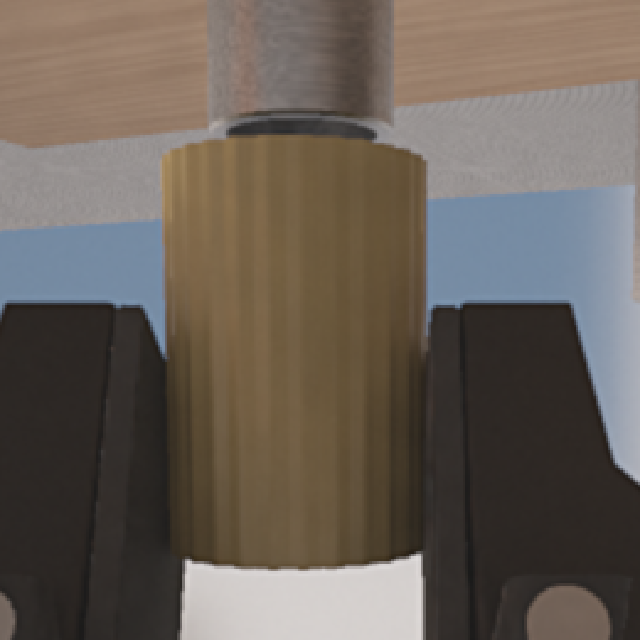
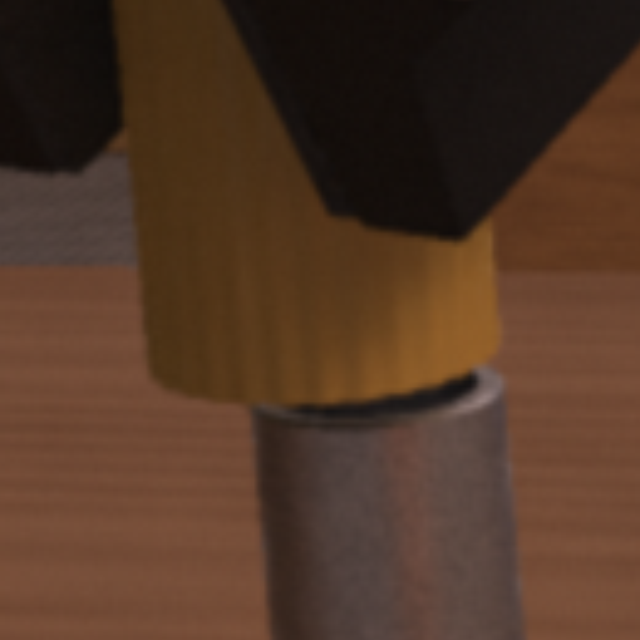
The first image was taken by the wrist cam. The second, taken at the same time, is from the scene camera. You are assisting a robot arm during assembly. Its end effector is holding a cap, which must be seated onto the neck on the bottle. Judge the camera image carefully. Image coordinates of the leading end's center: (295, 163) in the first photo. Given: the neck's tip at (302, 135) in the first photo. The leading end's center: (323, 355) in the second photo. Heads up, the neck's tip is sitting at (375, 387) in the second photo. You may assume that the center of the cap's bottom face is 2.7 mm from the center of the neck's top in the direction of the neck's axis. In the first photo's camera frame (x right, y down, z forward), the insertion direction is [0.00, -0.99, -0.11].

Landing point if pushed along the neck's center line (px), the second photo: (328, 406)
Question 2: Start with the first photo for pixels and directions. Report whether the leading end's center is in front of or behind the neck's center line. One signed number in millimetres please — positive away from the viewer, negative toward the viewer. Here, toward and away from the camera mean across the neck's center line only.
-3.8
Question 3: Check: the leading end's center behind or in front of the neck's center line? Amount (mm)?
In front, 3.8 mm
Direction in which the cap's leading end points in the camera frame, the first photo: [0.00, -0.99, -0.11]
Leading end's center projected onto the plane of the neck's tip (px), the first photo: (295, 123)
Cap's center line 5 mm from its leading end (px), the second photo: (315, 261)
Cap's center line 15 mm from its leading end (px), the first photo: (297, 379)
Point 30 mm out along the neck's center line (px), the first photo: (305, 540)
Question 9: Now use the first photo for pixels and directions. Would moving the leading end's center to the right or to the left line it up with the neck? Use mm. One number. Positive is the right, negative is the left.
0.5
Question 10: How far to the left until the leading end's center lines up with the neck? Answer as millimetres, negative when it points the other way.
-0.5
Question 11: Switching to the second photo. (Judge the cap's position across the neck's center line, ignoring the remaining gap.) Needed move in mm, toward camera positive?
-2.8 mm
